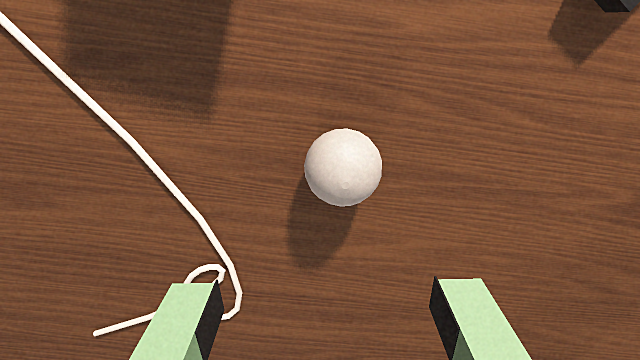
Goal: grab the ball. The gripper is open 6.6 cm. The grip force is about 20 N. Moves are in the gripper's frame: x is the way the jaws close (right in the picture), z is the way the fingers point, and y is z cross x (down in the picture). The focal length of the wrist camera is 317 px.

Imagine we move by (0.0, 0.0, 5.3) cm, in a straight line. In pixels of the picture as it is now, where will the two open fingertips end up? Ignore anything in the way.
(253, 207) and (395, 205)

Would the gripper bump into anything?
No

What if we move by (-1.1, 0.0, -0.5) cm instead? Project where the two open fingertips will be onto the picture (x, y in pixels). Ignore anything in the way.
(179, 308) and (398, 304)

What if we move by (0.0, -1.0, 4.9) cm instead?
(249, 192) and (399, 189)
